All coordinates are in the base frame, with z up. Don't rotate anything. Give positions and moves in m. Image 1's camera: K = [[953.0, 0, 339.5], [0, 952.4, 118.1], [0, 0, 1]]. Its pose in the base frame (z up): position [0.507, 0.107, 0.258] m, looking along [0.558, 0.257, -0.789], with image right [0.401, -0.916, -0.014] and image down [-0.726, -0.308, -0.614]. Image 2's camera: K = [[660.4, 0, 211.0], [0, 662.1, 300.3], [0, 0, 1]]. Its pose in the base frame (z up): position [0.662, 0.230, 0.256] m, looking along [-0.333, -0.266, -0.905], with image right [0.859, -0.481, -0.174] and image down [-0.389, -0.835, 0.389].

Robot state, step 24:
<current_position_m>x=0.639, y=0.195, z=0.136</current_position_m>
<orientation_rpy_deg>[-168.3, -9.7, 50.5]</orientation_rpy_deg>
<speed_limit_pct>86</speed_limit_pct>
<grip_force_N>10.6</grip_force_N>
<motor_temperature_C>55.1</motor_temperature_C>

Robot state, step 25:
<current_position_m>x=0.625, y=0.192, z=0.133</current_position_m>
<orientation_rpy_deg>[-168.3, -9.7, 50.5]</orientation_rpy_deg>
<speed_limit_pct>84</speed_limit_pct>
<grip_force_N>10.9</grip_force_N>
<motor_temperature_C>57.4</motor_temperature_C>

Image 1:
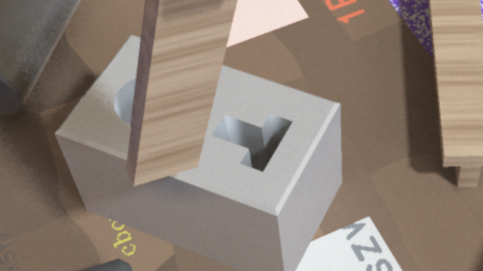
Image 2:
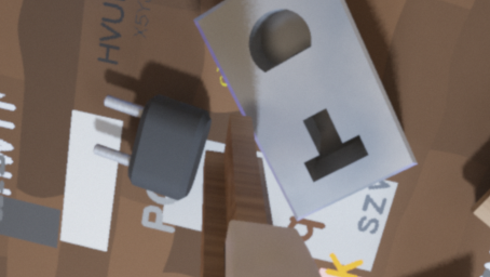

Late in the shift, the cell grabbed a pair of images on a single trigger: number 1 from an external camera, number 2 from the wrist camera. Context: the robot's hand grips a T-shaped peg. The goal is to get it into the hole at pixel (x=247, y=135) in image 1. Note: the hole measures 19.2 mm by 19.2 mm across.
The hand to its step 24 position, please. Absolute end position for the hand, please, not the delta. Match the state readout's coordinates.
x=0.639, y=0.195, z=0.136

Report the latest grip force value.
10.9 N

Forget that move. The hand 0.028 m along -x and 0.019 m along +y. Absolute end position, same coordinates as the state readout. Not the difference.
x=0.597, y=0.211, z=0.133
